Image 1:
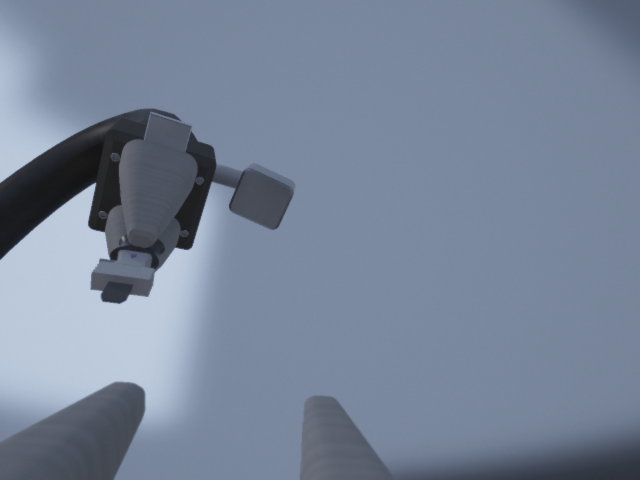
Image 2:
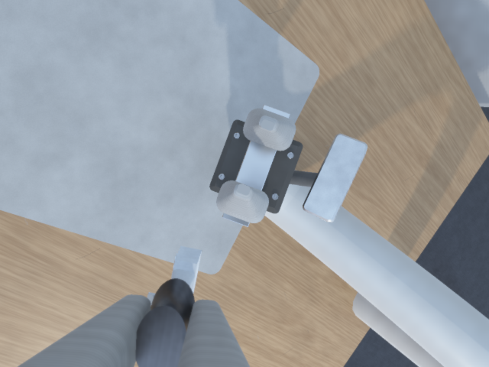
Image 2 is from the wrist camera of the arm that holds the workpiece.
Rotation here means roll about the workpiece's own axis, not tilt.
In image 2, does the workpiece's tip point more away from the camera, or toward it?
Away

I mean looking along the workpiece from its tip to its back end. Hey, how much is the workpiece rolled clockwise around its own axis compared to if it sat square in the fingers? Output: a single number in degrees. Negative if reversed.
-7
